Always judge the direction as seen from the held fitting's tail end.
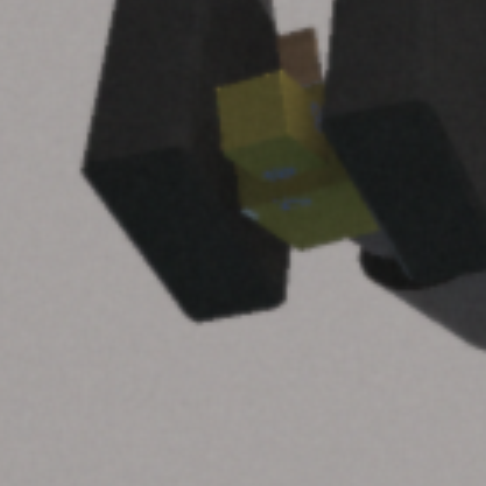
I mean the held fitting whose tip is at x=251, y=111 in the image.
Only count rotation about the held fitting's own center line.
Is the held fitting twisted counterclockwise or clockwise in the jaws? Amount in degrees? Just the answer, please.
5° clockwise
